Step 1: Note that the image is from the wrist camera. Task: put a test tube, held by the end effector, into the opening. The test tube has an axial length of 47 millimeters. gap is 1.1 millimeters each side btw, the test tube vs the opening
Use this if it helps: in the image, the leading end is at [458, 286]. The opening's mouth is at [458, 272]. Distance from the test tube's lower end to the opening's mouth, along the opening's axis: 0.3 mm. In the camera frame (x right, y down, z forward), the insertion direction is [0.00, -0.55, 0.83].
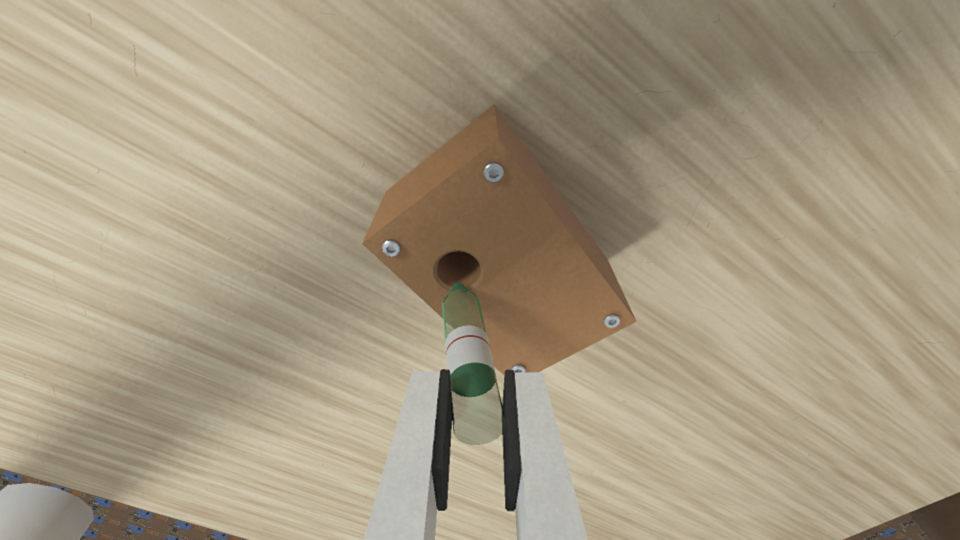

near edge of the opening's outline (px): [459, 253]
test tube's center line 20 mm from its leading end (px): [465, 332]
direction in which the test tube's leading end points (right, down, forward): [-0.13, -0.52, 0.85]
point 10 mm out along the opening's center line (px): [456, 294]
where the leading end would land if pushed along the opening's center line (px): [458, 285]
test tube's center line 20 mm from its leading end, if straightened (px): [454, 335]
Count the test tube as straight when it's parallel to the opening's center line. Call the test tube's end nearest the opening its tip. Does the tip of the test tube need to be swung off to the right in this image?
Yes.
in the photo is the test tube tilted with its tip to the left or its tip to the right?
left
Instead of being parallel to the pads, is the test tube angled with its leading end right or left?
left
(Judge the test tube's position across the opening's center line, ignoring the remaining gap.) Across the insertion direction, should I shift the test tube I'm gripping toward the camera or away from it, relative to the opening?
I should shift it toward the camera.
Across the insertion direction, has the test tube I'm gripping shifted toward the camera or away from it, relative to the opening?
It has shifted away from the camera.
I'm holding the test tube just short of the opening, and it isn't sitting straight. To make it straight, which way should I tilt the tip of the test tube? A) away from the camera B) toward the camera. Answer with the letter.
B
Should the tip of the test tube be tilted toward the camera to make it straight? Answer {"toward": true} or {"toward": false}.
{"toward": true}
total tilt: 8 degrees
